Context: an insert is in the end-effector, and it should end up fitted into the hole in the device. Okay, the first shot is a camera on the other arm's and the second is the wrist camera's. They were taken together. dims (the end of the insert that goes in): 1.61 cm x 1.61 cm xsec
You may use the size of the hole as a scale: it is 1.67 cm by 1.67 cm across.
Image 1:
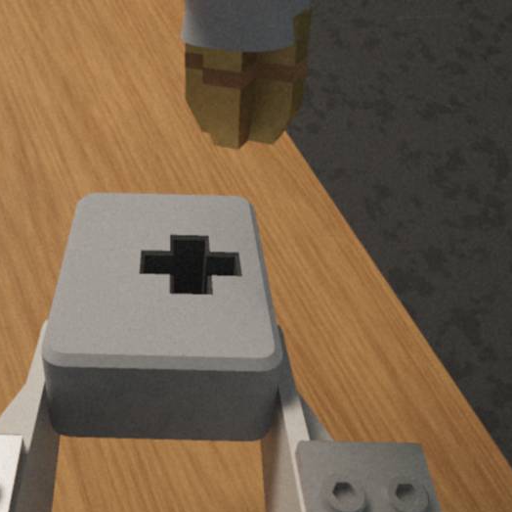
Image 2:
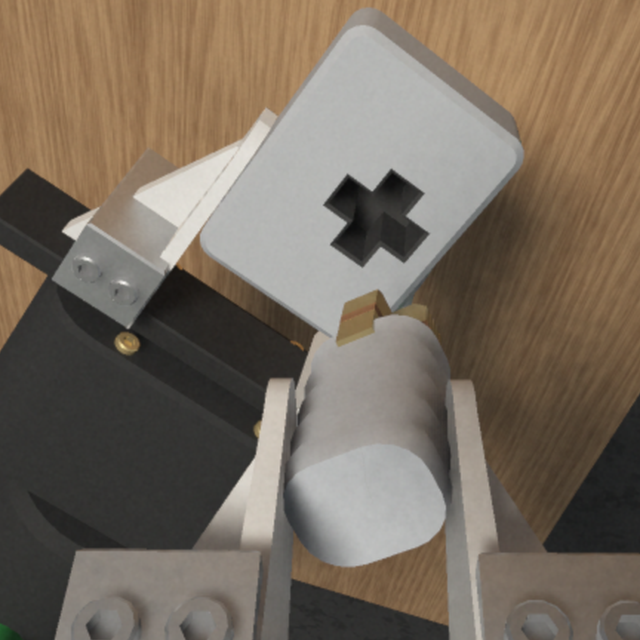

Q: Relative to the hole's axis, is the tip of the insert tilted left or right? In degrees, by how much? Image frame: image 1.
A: Right, 2°
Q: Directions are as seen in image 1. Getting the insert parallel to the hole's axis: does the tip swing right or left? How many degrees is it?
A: Left, 2°
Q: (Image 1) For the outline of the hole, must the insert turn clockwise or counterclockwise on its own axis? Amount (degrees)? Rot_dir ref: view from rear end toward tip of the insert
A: Counterclockwise, 27°
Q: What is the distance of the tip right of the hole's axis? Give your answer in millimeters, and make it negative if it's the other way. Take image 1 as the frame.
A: +6.8
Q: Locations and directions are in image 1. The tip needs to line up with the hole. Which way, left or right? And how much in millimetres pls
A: Left, 6.8 mm
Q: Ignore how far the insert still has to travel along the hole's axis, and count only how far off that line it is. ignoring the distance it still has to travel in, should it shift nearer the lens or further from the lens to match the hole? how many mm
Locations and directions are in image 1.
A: further from the lens, 3.3 mm
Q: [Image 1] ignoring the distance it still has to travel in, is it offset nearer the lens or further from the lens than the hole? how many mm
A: nearer the lens, 3.3 mm
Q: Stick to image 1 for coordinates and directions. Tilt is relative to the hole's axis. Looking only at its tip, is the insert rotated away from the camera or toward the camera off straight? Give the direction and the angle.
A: Toward the camera, 2°
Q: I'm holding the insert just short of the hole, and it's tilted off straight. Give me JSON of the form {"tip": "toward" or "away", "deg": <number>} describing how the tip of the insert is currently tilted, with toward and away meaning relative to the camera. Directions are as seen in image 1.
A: {"tip": "toward", "deg": 2}
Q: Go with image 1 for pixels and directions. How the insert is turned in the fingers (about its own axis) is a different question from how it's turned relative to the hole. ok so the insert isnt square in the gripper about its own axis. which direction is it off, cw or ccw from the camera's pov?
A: ccw
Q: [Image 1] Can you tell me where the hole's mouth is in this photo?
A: (190, 262)
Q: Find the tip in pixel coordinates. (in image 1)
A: (241, 133)
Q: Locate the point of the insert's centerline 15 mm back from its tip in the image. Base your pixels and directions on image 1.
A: (246, 30)
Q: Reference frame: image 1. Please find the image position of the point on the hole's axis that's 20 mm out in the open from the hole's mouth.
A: (195, 162)
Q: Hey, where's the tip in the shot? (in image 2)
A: (386, 327)
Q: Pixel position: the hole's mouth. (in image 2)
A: (376, 219)
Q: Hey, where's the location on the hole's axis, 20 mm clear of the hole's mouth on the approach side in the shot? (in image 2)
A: (370, 267)
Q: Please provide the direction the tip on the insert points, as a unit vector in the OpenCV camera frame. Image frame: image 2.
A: [0.07, -0.41, 0.91]
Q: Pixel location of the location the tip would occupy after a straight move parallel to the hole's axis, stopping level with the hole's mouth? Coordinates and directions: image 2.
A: (392, 256)
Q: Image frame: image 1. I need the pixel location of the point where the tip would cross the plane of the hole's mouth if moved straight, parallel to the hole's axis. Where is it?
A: (227, 276)
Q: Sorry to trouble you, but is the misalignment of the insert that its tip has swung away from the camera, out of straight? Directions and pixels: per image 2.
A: Yes
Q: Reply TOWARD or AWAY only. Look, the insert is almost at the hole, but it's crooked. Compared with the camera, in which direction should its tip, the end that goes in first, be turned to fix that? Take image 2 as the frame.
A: TOWARD
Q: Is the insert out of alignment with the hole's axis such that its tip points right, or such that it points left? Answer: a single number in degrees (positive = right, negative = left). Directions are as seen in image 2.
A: +1
